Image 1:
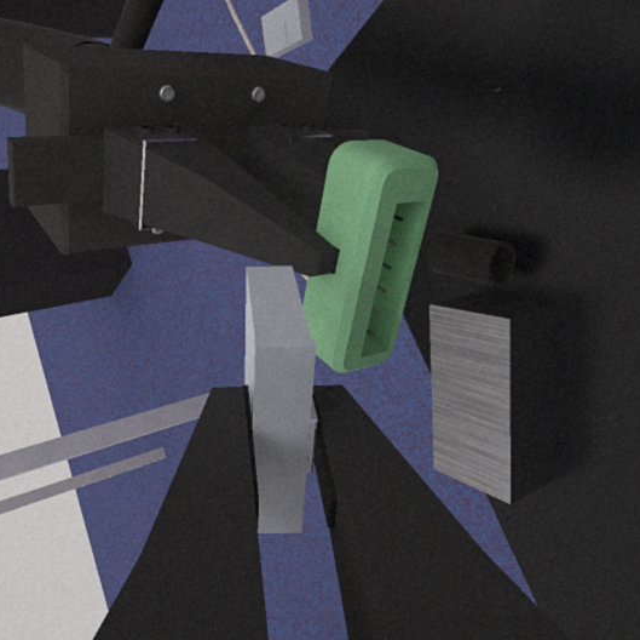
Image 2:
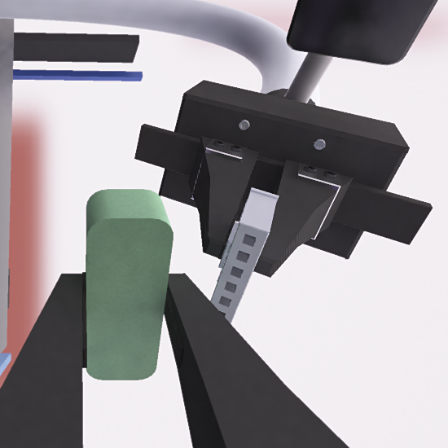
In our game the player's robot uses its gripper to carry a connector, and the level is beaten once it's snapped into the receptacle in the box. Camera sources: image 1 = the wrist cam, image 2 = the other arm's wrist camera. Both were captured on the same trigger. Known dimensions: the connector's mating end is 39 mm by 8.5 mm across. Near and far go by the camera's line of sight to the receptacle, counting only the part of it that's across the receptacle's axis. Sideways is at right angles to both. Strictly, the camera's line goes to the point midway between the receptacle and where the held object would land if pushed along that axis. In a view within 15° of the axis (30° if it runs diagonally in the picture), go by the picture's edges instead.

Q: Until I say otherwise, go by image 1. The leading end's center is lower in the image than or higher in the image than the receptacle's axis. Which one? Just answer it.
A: lower
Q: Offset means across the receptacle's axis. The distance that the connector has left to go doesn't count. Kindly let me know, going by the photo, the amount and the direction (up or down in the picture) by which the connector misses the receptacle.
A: Down, 28.1 mm
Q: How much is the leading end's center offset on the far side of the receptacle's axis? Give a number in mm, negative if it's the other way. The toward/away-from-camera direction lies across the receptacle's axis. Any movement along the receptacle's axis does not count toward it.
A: -26.6
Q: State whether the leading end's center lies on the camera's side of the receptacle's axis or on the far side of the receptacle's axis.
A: camera's side
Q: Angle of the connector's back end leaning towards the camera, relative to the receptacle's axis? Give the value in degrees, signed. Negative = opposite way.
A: 21
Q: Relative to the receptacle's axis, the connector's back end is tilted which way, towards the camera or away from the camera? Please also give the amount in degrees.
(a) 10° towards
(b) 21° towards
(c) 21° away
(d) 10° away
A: b
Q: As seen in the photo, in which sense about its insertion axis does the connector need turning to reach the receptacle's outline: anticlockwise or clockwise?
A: clockwise
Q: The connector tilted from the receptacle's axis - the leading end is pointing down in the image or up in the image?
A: up
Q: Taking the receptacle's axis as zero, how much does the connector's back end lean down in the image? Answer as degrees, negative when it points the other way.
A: 19
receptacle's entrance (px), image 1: (391, 282)
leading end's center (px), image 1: (266, 351)
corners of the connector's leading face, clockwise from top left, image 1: (246, 266), (291, 265), (283, 424), (244, 425)
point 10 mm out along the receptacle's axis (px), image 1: (423, 302)
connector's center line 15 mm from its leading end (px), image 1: (273, 400)
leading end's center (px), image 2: (233, 279)
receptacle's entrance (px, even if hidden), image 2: (113, 276)
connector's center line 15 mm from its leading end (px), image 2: (240, 256)
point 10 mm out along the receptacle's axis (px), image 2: (111, 255)
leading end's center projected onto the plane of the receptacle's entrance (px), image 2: (240, 294)
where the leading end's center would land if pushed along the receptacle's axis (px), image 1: (249, 335)
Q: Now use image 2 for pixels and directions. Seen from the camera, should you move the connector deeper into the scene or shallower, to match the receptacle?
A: Shallower
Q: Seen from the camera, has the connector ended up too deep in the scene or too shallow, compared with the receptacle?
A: Too deep
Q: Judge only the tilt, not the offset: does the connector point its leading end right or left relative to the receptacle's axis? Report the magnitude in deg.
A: 24° left
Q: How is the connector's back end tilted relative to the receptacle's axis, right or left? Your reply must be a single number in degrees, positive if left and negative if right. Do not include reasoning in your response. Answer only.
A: -24
